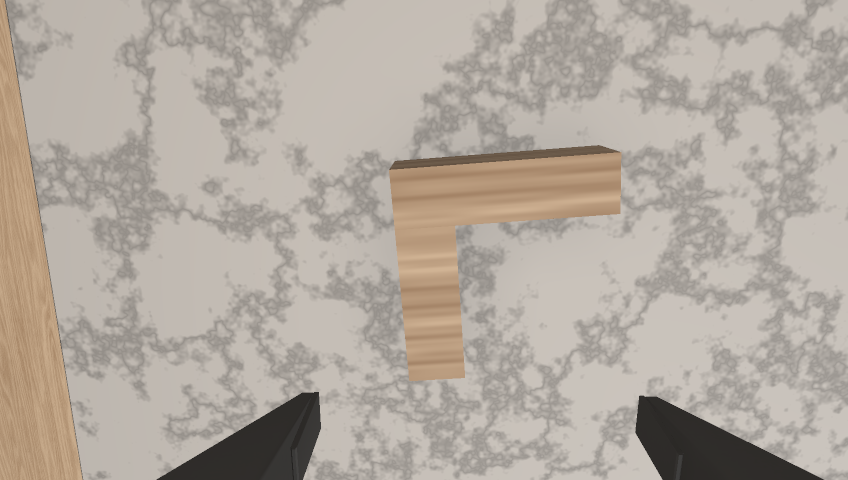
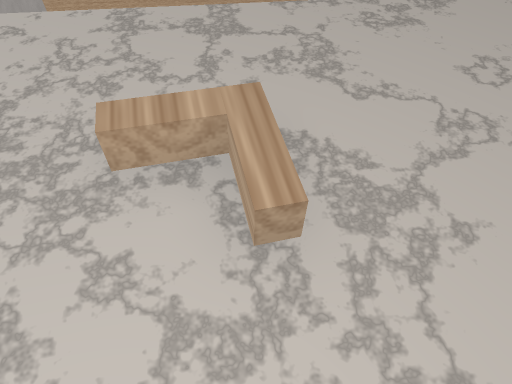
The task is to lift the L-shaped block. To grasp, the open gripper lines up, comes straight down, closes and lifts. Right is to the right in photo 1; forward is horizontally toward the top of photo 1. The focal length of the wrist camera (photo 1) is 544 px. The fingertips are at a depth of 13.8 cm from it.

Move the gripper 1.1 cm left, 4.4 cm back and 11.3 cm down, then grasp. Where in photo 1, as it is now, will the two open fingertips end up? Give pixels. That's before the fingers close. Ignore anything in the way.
[352, 358] and [520, 359]

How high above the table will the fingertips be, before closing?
0.8 cm

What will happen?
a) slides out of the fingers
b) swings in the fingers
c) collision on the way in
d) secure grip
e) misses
d

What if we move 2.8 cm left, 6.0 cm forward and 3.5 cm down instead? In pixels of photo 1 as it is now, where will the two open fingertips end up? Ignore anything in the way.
[241, 159] and [517, 159]
